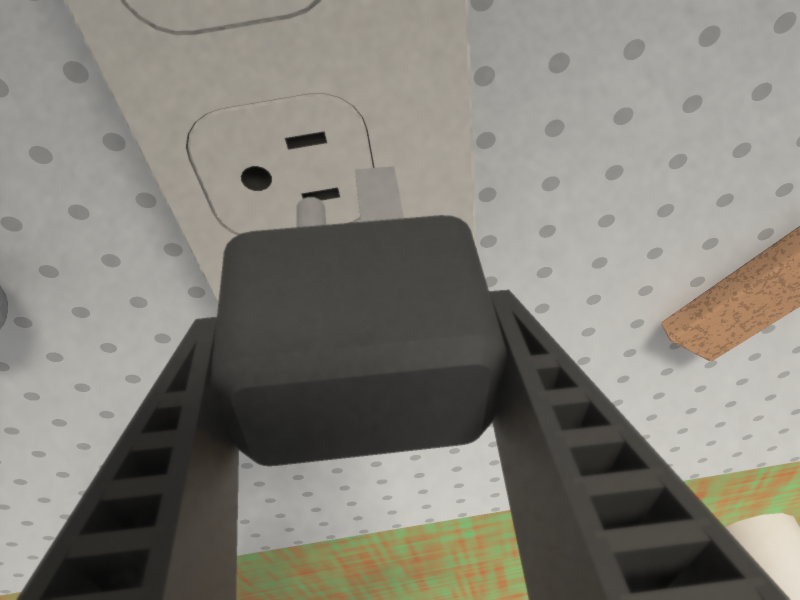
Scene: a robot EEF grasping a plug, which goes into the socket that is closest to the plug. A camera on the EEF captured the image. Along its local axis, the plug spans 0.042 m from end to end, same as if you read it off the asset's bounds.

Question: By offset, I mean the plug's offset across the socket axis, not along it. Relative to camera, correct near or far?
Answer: Far
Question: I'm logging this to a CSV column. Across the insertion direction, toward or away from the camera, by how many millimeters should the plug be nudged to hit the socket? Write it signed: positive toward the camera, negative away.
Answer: -5.1
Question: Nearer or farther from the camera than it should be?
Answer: nearer
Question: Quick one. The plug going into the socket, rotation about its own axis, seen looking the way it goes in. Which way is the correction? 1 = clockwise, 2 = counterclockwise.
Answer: 2
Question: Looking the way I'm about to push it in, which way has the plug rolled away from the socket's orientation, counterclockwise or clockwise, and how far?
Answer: Clockwise, 6°.
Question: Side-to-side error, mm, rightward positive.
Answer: 10.1 mm
